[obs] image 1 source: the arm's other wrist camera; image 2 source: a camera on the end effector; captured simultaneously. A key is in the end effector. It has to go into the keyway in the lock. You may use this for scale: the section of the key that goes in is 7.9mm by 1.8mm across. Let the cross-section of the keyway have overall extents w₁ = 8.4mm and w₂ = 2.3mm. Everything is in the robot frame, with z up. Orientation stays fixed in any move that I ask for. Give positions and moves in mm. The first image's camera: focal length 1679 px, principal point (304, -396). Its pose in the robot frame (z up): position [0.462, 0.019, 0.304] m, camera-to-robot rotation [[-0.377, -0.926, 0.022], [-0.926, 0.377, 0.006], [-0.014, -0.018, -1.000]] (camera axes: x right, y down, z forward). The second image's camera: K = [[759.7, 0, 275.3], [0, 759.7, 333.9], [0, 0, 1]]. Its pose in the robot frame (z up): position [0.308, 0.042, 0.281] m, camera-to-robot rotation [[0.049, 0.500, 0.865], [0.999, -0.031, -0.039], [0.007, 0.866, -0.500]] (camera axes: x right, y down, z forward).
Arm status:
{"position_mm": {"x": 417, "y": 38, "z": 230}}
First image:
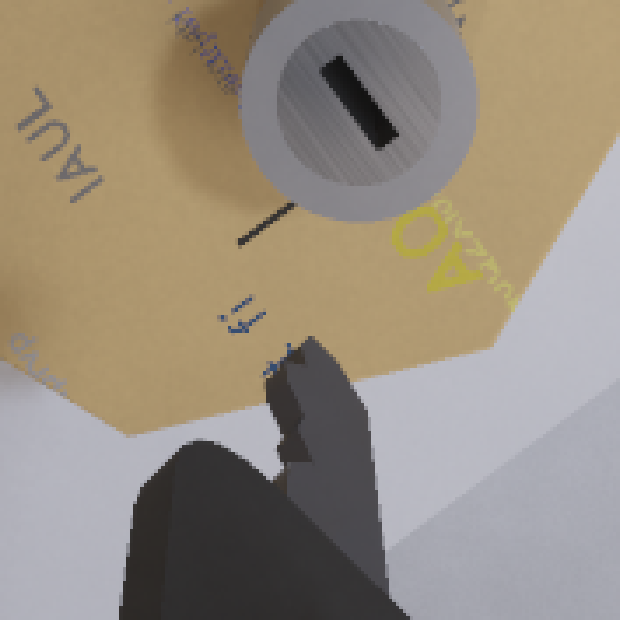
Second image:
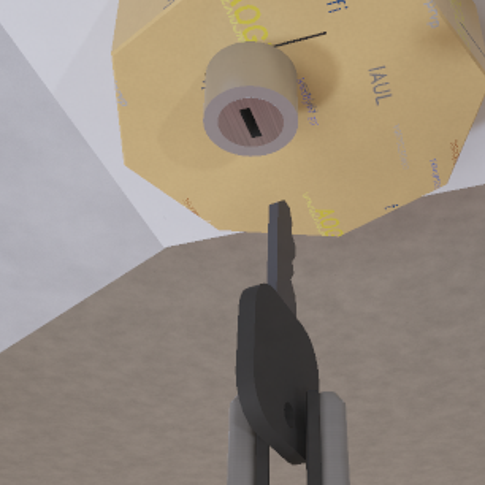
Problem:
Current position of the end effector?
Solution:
{"x": 417, "y": 38, "z": 230}
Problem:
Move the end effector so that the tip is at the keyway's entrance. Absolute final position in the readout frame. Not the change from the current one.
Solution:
{"x": 424, "y": 31, "z": 202}
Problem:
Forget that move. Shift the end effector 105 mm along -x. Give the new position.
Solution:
{"x": 312, "y": 38, "z": 230}
